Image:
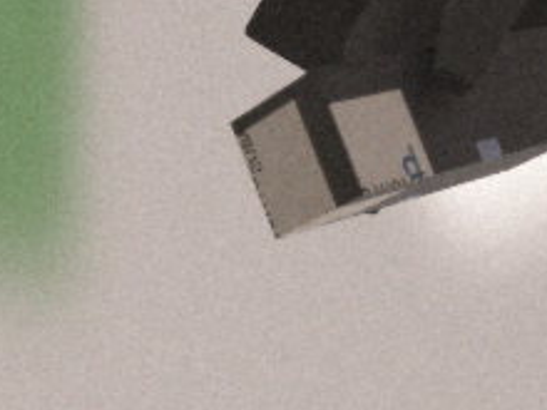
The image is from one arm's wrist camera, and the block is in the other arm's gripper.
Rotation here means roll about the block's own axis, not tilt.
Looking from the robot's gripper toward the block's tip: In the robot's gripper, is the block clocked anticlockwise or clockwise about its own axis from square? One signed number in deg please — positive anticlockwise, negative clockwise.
22.2
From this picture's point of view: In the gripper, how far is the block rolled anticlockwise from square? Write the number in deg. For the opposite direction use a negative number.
-22.2
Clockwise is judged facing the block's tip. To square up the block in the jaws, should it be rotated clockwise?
no
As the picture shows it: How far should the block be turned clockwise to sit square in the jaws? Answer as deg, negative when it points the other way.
-22.2
